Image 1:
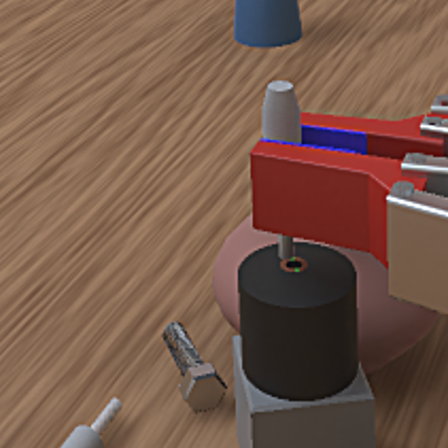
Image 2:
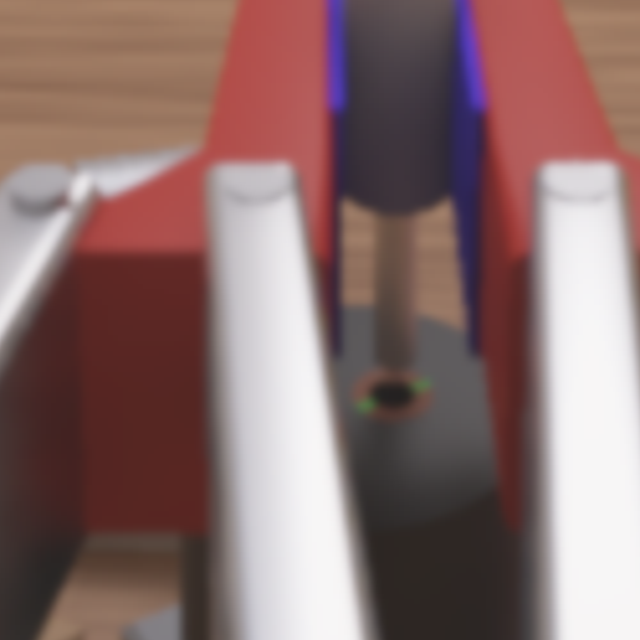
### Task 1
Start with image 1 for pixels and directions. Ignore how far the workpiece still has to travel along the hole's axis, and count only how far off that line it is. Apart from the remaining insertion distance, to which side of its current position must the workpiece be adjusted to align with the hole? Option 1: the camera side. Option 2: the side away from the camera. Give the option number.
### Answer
1
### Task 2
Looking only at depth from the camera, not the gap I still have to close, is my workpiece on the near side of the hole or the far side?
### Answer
It's on the far side.
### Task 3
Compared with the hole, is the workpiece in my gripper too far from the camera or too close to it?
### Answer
It's too far from the camera.
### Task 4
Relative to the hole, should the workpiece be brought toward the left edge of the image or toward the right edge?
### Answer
It should be brought toward the right edge.
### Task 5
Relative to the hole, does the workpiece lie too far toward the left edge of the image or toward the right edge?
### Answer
It lies too far toward the left edge.
